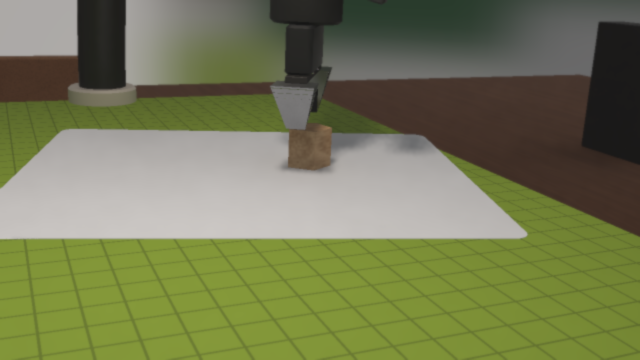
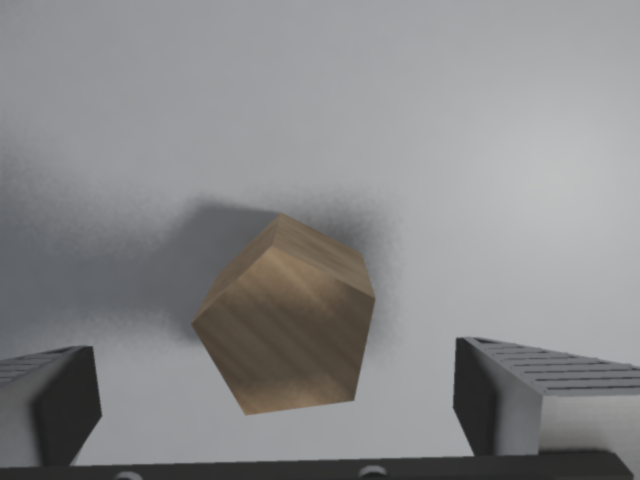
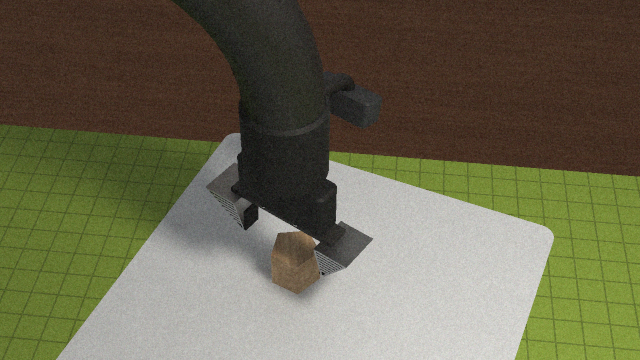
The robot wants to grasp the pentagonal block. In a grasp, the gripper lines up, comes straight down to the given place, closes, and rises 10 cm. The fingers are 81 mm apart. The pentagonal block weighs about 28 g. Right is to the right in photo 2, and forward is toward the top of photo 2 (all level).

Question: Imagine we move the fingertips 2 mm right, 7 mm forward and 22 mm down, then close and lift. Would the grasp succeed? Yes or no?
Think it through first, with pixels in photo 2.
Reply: Open fingertips: [135, 316] and [443, 309]
Their height above the table: 23 mm
Way in: clear.
The fingers overlap it by 15 mm from their tips.
Width at the pads: 42 mm
Once gripped, the pads press on it about 5° from head-on.
Weight: about 28 g
Center of mass: [290, 309], 1 mm horizontally from the middle of where it's gripped
The pads can hold that.
Answer: Yes
